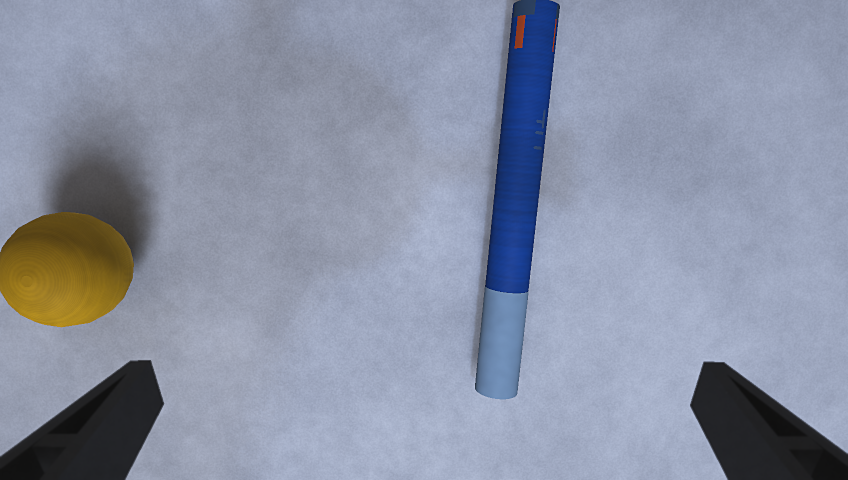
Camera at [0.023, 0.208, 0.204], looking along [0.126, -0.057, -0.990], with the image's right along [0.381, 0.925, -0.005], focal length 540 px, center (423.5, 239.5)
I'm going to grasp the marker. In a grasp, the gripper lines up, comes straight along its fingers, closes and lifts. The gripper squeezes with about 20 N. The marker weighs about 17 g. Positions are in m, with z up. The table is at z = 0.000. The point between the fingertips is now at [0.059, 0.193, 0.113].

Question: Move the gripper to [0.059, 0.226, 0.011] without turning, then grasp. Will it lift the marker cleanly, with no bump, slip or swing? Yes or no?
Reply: Yes

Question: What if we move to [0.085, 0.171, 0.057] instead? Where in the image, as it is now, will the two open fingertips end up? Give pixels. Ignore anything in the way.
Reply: [225, 412] and [557, 413]
